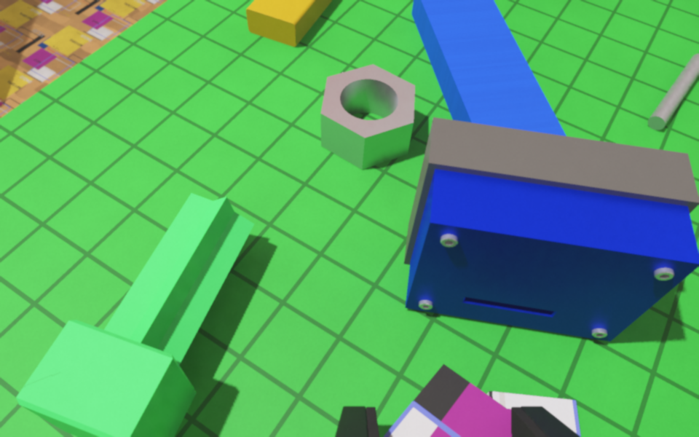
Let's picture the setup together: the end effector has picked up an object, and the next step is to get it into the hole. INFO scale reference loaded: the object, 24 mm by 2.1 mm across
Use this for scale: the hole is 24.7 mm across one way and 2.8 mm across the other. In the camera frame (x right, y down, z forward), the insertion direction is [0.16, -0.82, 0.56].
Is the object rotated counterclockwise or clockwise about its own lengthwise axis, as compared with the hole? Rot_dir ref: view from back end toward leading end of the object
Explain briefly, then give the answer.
Across its leading end, its midline runs from x=442, y=365 to x=525, y=424
Matched to the hole, that would run from x=443, y=364 to x=525, y=425
So it's rolled about 2° counterclockwise
Answer: counterclockwise
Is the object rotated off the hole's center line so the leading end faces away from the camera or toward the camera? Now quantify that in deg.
away, 24°
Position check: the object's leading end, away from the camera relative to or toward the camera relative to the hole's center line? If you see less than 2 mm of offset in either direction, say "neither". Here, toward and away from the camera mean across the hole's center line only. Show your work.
Leading end at x=482, y=393, hole at x=508, y=307
Gap along the axis ≈ 26.1 mm
Pushed straight in, it lands at x=484, y=301
Its miss has a component of 4.7 px toward the camera
Scale that way ≈ 1.62 px/mm
Offset = 4.7 / 1.62 = 2.9 mm
Answer: toward
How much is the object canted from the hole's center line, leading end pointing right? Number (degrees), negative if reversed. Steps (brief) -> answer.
Leading end at x=482, y=393
10 mm back along its center line: x=463, y=421
If it were straight, that would be at x=481, y=434
The difference has a component of 18.3 px left
At about 4.25 px/mm, that's 18.3 / 4.25 = 4.3 mm
Its back end leans asin(4.3 / 10) = 25° that way, so its leading end points right
Answer: 25
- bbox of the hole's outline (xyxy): [464, 297, 554, 316]
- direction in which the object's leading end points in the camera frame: [0.62, -0.45, 0.64]
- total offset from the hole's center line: 7.1 mm
